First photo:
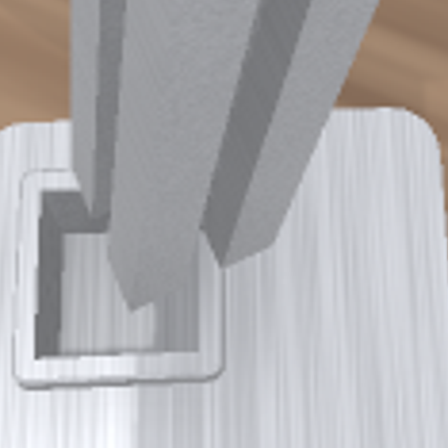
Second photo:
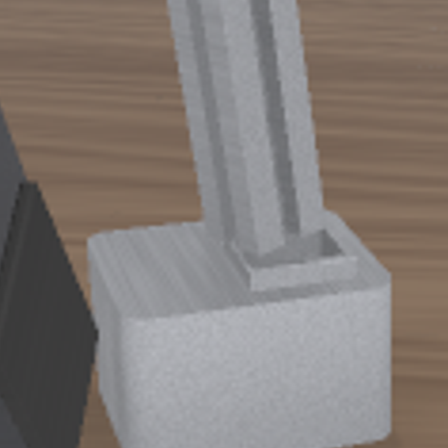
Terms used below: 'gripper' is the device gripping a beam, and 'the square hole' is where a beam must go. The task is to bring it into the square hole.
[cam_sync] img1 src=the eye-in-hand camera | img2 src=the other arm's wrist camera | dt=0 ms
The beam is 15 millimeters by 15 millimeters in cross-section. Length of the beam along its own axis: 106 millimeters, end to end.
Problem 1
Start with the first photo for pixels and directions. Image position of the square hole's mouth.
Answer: (118, 269)
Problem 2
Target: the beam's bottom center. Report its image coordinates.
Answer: (171, 206)
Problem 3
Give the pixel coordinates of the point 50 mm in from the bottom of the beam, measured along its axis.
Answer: (204, 37)
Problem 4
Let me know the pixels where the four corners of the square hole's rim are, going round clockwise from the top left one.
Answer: (40, 190), (198, 183), (199, 351), (33, 359)
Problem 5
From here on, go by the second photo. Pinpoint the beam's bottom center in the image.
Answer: (266, 230)
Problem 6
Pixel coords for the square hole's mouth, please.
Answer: (290, 243)
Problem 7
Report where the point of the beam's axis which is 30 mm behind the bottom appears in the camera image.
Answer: (242, 68)
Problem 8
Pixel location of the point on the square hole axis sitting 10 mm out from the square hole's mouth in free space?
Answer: (289, 192)
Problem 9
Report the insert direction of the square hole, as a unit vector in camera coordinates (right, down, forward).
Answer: [-0.05, 0.92, 0.40]
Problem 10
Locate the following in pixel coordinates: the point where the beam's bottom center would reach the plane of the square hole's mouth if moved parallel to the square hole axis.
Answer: (267, 256)
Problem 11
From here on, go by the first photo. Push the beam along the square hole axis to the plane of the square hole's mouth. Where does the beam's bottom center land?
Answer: (174, 217)
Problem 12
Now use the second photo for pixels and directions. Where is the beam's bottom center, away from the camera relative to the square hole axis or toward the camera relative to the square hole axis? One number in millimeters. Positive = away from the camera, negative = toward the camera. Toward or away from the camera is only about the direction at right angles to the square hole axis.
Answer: -6.0
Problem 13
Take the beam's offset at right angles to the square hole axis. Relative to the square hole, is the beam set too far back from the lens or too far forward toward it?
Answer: Too far forward toward the lens, 6.0 mm.
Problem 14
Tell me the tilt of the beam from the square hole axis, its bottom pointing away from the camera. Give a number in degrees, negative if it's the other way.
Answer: 2
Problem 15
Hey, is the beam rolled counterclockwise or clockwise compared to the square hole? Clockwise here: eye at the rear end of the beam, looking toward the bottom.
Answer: Counterclockwise
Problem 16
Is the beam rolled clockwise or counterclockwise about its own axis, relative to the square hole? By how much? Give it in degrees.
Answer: Counterclockwise, 23 degrees
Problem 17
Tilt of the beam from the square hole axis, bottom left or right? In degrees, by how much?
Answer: Right, 6 degrees
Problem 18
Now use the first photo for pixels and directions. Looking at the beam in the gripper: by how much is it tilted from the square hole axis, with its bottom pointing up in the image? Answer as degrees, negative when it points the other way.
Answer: -1
